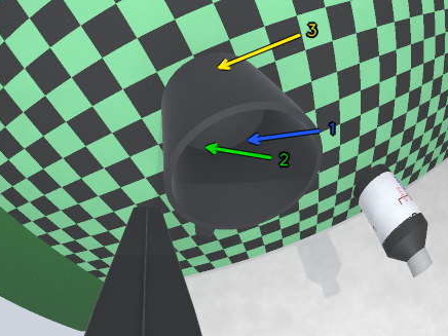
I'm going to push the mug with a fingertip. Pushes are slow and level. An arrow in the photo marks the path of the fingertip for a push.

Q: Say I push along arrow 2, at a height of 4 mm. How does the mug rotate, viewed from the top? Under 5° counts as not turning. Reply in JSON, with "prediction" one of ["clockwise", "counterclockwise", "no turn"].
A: {"prediction": "clockwise"}
